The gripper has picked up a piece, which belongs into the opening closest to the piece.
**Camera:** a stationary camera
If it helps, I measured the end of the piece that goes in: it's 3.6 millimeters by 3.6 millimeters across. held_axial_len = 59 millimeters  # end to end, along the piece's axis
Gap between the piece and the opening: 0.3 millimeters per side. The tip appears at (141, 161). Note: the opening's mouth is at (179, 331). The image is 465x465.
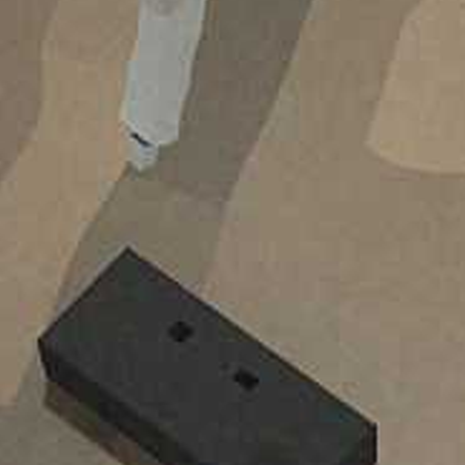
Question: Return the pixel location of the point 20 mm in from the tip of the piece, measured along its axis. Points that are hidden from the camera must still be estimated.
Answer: (159, 72)

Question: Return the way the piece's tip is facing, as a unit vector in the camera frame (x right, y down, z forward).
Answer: [-0.22, 0.69, 0.69]

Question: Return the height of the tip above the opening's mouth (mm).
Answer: 67

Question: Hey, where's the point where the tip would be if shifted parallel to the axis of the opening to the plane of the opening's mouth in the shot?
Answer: (172, 344)

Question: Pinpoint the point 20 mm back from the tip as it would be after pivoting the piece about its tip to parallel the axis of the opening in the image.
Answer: (130, 96)

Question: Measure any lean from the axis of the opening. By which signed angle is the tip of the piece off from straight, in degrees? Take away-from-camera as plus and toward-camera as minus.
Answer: -14°

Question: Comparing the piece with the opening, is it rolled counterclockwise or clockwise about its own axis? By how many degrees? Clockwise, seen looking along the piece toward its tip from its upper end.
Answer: Can't tell exactly from this view: somewhere between 12° clockwise and 24° counterclockwise. I'd look again from closer, or from another side.

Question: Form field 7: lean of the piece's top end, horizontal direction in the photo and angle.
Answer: Right, 16°

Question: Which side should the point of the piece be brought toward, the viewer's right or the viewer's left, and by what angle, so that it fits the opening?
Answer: The viewer's right, 16°

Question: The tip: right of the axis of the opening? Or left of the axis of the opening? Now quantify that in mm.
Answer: 2 mm left

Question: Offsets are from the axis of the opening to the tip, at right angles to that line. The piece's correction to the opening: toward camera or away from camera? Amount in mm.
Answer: Away from camera, 2 mm.
